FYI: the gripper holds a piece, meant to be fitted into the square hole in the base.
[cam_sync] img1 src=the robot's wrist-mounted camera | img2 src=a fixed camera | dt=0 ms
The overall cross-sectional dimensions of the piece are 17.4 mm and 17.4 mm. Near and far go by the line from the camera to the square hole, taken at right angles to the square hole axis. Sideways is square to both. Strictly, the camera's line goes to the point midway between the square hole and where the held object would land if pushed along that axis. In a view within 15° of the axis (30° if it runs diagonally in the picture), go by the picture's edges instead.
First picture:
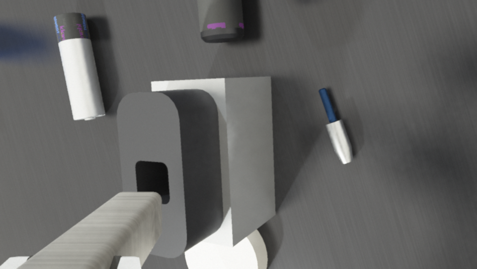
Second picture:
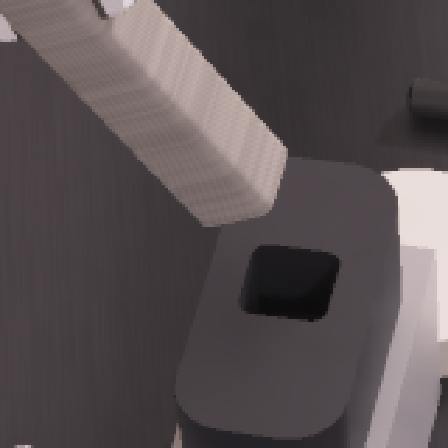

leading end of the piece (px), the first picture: (138, 215)
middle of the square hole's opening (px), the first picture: (152, 182)
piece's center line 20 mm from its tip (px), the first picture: (123, 232)
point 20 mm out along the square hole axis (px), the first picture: (116, 195)
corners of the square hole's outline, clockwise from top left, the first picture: (134, 160), (167, 162), (170, 205), (137, 200)
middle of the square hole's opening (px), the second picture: (289, 282)
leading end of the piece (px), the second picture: (244, 186)
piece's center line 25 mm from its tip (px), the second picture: (172, 108)
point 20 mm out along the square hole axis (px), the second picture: (283, 216)
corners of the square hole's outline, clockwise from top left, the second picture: (254, 242), (343, 254), (324, 323), (234, 311)
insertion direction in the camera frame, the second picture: [-0.02, 0.63, 0.77]
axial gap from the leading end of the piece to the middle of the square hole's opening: 19.2 mm
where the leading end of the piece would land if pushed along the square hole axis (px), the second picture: (250, 249)
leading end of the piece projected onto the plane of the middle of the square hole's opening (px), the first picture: (171, 200)
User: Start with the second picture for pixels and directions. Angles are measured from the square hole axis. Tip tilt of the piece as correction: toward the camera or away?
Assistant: As correction, the tip should be tilted 5° away from the camera.
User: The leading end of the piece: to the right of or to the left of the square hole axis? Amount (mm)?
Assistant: 7.0 mm left
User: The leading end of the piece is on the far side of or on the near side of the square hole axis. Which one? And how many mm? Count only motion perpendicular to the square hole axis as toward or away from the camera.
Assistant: 9.4 mm to the far side
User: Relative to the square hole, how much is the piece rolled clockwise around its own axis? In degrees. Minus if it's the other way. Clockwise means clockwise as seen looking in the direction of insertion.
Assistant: 2
